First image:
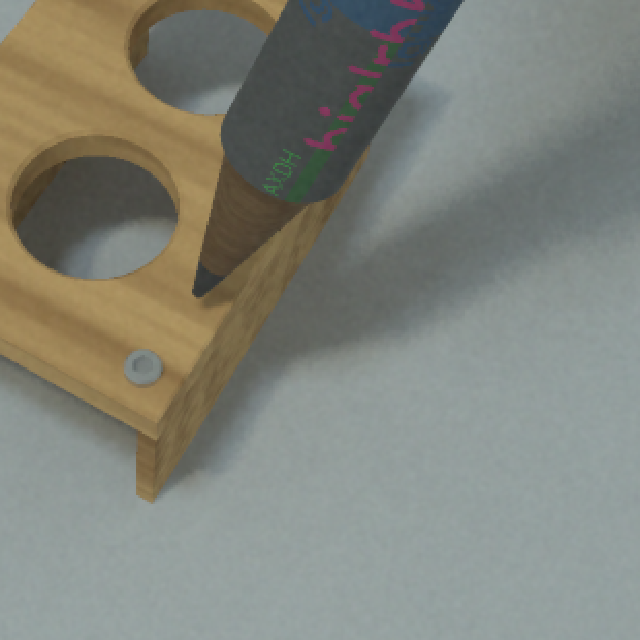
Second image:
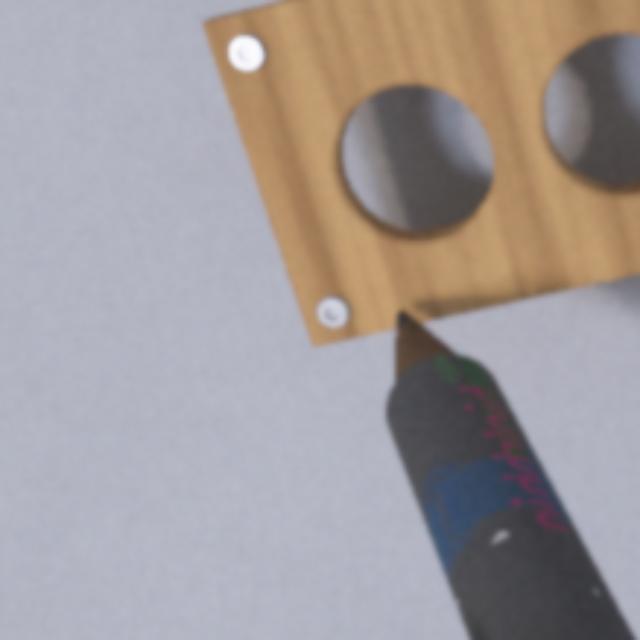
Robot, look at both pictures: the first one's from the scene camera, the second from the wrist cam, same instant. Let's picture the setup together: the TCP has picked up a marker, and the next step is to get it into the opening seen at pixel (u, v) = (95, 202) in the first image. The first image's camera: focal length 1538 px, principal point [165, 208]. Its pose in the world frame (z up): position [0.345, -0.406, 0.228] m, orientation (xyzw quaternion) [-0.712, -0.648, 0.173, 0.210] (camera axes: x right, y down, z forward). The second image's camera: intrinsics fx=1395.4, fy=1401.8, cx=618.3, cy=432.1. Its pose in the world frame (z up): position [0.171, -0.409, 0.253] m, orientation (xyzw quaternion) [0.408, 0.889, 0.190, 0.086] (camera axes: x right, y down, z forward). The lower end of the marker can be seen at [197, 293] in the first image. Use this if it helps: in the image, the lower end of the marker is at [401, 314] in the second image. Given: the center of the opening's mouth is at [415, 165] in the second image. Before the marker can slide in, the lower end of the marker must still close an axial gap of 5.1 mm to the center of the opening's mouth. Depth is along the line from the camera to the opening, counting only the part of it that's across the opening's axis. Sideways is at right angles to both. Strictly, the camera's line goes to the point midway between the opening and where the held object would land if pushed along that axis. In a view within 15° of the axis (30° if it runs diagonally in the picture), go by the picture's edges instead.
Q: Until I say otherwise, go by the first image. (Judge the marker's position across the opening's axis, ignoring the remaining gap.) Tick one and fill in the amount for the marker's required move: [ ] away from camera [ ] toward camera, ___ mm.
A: Away from camera, 17.0 mm
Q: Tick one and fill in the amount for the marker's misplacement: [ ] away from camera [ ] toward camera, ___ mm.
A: Toward camera, 17.0 mm
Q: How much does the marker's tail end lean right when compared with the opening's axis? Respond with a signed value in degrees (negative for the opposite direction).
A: 18
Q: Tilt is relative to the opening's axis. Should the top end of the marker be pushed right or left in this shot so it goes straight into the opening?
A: Left.
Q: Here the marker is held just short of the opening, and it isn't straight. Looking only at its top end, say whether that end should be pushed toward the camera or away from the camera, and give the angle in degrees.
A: Toward the camera, 9°
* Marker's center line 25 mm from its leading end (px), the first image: [267, 176]
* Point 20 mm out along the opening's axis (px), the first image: [93, 123]
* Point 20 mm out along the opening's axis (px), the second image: [396, 199]
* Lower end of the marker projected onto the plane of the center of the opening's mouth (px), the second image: [406, 304]
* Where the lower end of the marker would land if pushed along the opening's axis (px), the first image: [196, 311]
